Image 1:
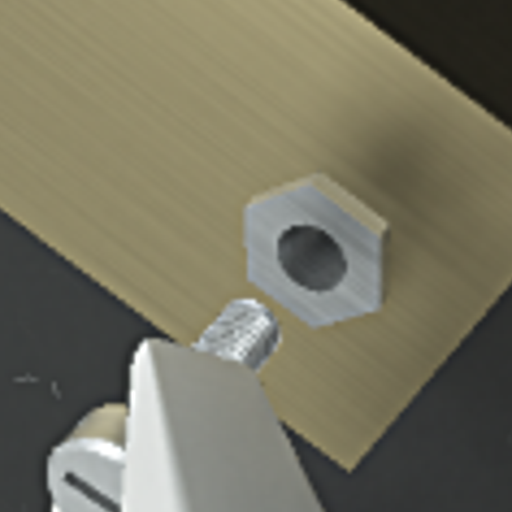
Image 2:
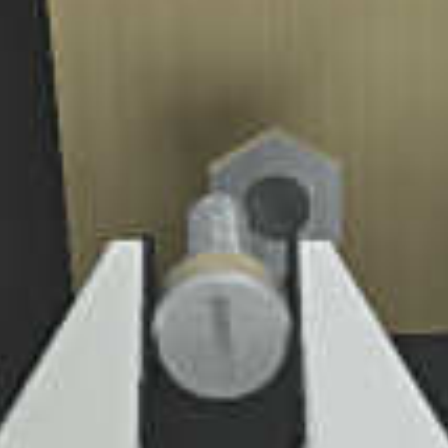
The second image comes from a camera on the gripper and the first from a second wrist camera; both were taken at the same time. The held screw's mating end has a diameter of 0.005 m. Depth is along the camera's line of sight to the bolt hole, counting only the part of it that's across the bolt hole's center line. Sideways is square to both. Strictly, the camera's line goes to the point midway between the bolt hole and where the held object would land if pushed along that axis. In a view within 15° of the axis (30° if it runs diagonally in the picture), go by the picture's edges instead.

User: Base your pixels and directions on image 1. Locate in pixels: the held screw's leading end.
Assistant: (253, 326)

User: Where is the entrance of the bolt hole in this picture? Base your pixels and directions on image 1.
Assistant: (311, 258)

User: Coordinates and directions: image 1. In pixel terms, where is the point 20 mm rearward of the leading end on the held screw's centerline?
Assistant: (124, 480)

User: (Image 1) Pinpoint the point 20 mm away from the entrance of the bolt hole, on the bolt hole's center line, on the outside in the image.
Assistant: (187, 409)

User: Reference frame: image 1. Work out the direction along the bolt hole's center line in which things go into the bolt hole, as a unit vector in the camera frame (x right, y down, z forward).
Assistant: [0.43, -0.60, 0.67]

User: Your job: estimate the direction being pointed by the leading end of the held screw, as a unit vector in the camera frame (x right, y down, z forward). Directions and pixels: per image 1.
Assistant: [0.43, -0.59, 0.68]

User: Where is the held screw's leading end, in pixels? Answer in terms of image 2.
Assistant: (216, 223)

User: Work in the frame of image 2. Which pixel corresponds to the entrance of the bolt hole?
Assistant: (276, 208)

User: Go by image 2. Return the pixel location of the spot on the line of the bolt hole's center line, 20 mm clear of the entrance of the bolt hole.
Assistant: (286, 304)

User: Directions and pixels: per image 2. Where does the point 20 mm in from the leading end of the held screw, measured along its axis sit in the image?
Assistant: (221, 325)

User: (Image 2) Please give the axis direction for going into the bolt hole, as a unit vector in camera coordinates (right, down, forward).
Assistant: [-0.07, -0.43, 0.90]

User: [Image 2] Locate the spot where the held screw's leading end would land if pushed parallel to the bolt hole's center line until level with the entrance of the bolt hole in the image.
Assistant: (216, 204)

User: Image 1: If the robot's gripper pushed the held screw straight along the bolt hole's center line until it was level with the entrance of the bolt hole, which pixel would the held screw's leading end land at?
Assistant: (278, 295)

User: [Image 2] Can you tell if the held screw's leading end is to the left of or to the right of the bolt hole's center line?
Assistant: left

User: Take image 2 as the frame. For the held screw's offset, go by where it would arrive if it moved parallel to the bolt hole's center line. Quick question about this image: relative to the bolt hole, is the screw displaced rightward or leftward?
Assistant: It's displaced leftward.

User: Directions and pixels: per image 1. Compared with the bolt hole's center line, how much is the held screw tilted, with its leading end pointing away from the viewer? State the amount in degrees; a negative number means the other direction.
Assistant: +1.1
